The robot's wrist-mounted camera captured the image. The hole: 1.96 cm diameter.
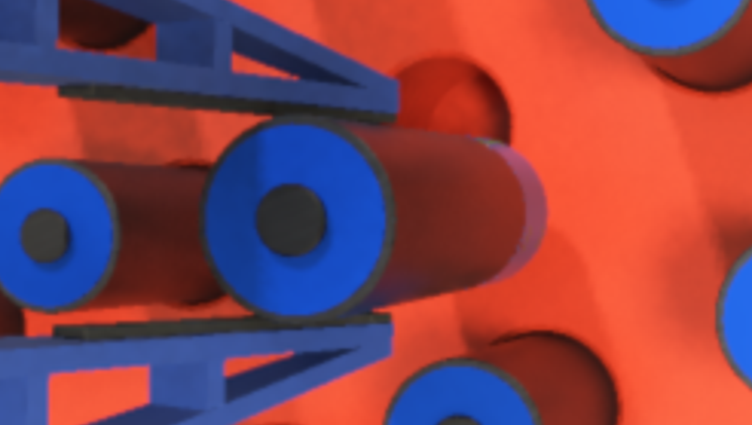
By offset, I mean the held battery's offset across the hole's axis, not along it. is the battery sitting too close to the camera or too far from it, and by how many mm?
too close to the camera, 9.0 mm
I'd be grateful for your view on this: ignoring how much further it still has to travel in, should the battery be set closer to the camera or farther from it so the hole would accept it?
farther
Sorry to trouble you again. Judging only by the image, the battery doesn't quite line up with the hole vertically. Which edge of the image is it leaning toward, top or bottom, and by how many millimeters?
Bottom, 9.8 mm
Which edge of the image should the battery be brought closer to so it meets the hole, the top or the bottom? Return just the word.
top
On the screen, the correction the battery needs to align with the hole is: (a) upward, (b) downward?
(a) upward
